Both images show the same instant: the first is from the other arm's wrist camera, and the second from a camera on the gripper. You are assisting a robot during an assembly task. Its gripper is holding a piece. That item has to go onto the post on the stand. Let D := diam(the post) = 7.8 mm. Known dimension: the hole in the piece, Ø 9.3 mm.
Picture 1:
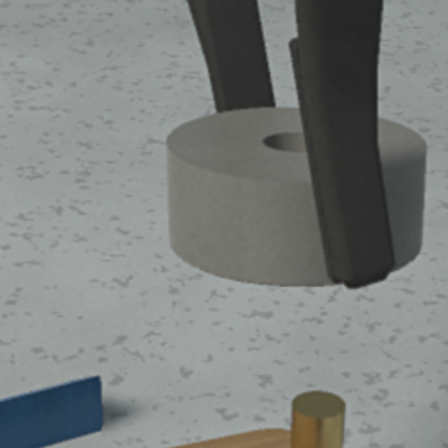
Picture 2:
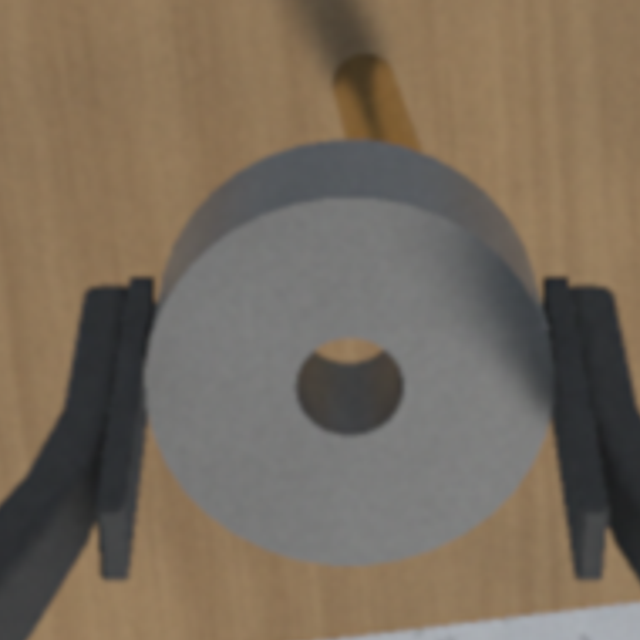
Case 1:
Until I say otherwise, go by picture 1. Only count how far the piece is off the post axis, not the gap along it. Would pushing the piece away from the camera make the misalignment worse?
Yes

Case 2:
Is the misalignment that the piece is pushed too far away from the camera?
Yes

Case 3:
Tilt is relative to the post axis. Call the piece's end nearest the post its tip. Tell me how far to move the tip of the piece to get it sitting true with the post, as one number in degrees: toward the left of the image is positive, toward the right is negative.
2°

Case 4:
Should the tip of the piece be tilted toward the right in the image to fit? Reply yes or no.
no

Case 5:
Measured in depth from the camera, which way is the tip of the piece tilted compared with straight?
Toward the camera

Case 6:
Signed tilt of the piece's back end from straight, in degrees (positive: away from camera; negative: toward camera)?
+5°

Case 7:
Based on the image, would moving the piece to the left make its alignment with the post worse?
Yes

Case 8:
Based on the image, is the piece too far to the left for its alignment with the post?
Yes
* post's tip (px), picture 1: (318, 404)
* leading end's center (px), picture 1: (296, 241)
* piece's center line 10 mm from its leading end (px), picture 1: (296, 171)
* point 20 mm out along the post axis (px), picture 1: (324, 277)
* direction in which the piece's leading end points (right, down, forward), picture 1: [-0.03, 0.87, 0.49]
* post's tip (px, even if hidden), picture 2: (402, 207)
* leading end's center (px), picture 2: (348, 316)
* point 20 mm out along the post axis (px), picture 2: (428, 290)
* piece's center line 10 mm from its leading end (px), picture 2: (349, 366)
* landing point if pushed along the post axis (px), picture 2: (327, 222)
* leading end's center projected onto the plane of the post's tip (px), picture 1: (291, 380)

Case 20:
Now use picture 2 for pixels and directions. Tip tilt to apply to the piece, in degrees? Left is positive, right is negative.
+5°
